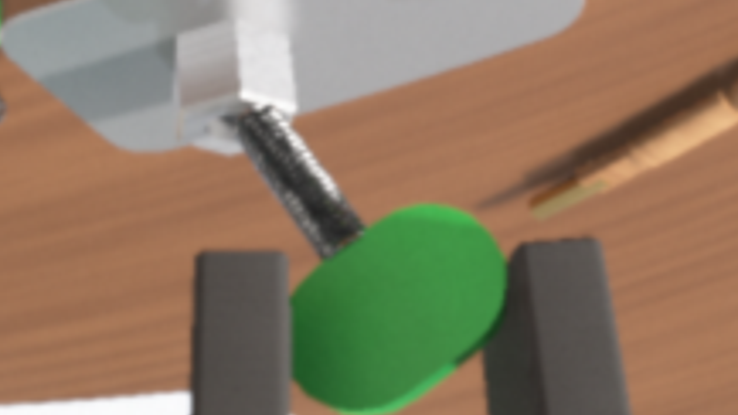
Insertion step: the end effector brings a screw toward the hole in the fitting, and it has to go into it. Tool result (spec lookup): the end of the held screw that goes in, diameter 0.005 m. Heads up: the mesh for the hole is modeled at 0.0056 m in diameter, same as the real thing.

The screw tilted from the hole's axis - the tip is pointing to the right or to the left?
Left
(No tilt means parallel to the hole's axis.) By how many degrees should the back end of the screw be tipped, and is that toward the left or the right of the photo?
25°, toward the left.
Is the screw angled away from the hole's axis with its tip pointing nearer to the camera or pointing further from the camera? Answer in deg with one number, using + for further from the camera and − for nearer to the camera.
8
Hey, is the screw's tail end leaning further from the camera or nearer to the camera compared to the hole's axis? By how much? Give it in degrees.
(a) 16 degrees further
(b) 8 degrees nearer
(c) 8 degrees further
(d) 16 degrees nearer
b
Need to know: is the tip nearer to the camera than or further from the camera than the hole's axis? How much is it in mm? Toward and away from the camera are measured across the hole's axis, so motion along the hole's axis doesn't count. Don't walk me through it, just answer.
Nearer, 3 mm
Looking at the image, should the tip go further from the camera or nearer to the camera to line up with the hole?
Further
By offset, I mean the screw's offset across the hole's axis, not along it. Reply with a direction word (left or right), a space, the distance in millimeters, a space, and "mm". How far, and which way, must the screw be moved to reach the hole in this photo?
left 2 mm
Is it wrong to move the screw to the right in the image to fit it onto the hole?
Yes
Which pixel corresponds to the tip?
x=254, y=120
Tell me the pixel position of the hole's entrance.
x=235, y=127
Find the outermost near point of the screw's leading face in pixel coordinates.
x=252, y=105
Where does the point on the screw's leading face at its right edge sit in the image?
x=277, y=109
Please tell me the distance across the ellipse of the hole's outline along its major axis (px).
59 px
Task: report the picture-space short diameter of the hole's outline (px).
28 px
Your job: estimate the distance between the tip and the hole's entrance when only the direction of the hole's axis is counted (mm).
1 mm
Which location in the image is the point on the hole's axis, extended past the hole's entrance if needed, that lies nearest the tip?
x=236, y=137
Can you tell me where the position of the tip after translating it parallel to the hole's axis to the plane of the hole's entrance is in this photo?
x=253, y=109
